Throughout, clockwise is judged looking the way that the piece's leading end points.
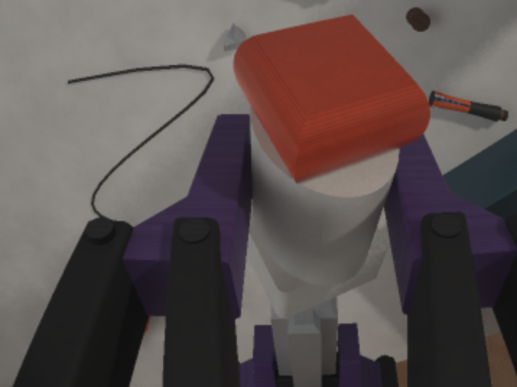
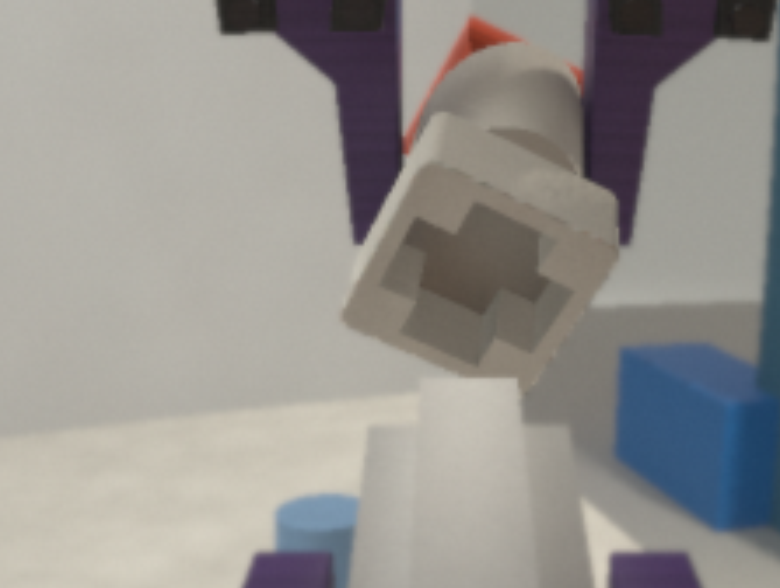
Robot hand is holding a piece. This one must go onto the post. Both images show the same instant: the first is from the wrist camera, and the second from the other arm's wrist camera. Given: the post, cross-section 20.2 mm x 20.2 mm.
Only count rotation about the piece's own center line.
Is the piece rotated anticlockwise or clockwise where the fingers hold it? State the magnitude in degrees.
anticlockwise, 26 deg
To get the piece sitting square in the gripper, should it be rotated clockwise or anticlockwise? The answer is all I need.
clockwise
